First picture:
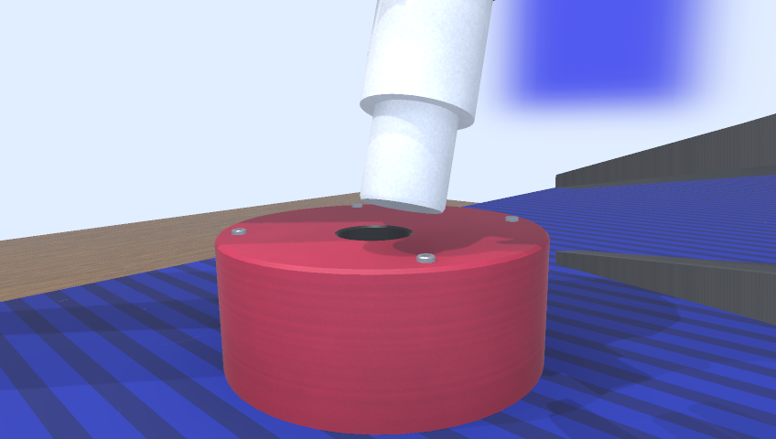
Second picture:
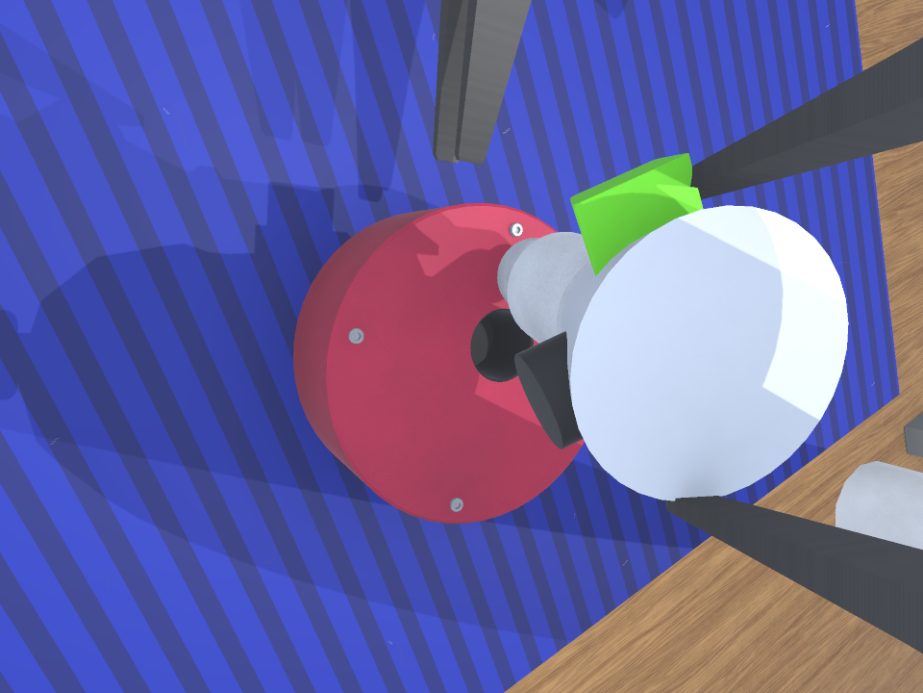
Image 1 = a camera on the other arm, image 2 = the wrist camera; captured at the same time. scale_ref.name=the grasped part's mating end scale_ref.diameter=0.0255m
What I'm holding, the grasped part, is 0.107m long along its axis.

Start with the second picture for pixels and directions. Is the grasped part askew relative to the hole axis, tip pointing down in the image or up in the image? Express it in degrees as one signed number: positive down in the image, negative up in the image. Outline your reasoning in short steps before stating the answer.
Tip at [531, 274]
50 mm back along its center line: [590, 303]
If it were straight, that would be at [633, 278]
The difference has a component of 30.7 px down in the image
At about 3.65 px/mm, that's 30.7 / 3.65 = 8.4 mm
Its tail end leans asin(8.4 / 50) = 10° that way, so its tip points up in the image
Answer: -10
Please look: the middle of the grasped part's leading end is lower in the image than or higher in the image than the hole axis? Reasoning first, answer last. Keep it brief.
Tip at [531, 274], hole at [502, 345]
Gap along the axis ≈ 12.8 mm
Pushed straight in, it lands at [511, 273]
Its miss has a component of 72.2 px up in the image
Scale that way ≈ 2.74 px/mm
Offset = 72.2 / 2.74 = 26.4 mm
Answer: Higher
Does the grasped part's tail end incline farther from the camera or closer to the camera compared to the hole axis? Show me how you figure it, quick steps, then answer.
Tip at [531, 274]
50 mm back along its center line: [590, 303]
If it were straight, that would be at [633, 278]
The difference has a component of 33.5 px closer to the camera
At about 2.79 px/mm, that's 33.5 / 2.79 = 12.0 mm
Its tail end leans asin(12.0 / 50) = 14° that way, so its tip points farther from the camera
Answer: Closer
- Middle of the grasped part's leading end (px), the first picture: [401, 206]
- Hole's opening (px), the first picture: [373, 232]
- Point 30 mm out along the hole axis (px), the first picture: [372, 145]
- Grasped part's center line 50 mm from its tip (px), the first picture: [427, 44]
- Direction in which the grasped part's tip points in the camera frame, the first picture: [-0.16, 0.98, -0.07]
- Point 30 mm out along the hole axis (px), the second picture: [551, 356]
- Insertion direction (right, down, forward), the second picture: [-0.46, -0.12, 0.88]
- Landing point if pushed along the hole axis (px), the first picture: [401, 248]
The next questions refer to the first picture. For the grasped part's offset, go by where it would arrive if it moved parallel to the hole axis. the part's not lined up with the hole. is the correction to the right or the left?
to the left
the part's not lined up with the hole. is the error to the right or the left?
to the right
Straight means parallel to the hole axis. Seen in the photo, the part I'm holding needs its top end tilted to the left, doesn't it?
Yes
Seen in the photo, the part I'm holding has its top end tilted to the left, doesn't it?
No
